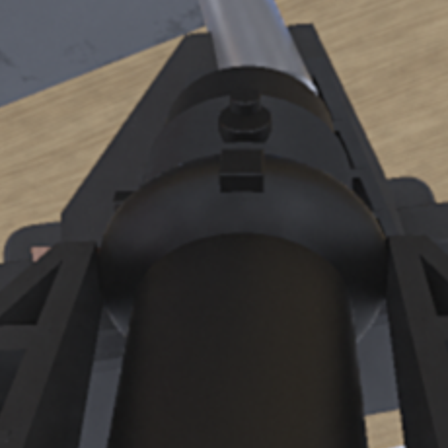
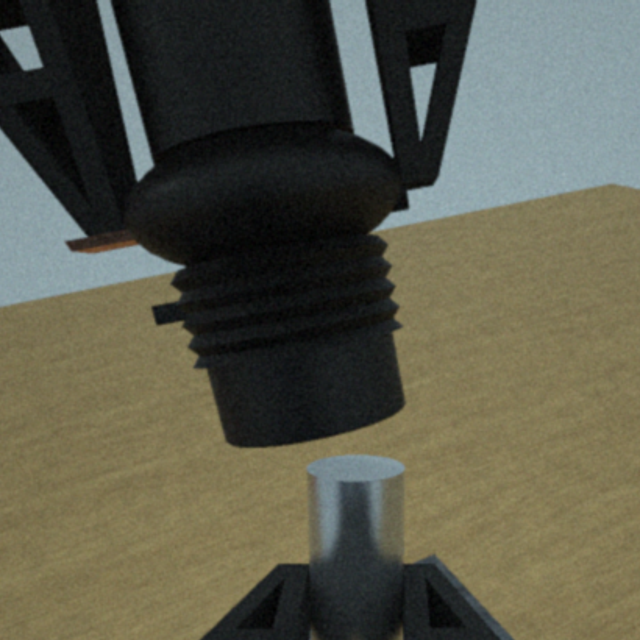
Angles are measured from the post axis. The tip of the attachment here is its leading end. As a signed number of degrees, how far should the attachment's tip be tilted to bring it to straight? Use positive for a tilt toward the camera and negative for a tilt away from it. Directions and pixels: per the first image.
+3°
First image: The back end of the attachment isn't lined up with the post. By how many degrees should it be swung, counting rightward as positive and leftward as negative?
+11°
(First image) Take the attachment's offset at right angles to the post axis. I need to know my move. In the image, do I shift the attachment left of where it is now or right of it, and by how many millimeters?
Right of it, 4 mm
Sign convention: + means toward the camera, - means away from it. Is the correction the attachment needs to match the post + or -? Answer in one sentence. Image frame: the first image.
The correction is -.
